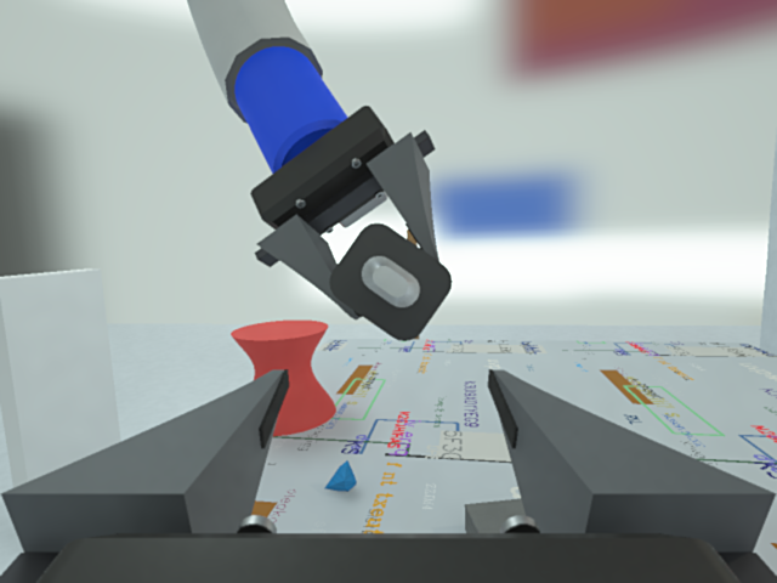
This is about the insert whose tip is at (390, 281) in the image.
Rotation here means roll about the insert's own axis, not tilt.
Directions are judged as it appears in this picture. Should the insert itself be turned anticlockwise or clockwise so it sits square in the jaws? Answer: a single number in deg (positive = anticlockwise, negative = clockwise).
-21.1

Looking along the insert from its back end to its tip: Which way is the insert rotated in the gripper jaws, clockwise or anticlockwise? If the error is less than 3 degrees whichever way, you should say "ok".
Clockwise

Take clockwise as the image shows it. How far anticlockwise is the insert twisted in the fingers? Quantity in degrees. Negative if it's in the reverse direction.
21.1
